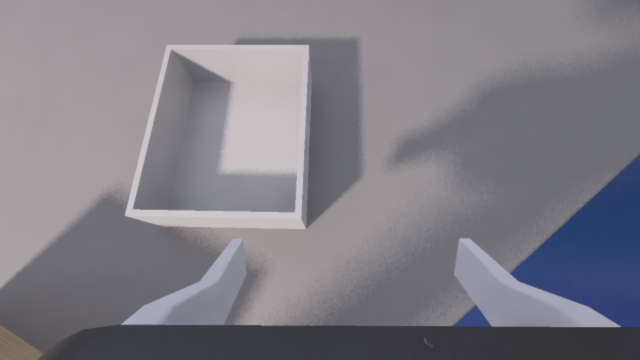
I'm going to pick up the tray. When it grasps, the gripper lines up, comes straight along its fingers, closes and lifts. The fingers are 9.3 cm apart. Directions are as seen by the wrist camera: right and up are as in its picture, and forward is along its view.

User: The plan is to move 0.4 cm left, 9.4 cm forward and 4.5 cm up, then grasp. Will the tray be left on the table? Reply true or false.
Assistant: false

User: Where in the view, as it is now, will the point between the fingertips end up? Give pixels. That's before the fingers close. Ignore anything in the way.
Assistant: (331, 165)

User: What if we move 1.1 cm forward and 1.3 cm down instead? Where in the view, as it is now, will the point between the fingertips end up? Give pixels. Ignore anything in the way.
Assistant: (347, 277)

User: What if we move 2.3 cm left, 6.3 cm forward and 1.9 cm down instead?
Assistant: (304, 259)

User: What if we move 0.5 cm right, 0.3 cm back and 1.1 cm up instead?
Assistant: (363, 233)

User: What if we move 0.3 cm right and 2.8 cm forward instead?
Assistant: (350, 242)

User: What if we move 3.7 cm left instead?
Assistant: (265, 257)

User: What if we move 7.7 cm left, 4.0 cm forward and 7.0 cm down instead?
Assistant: (210, 357)
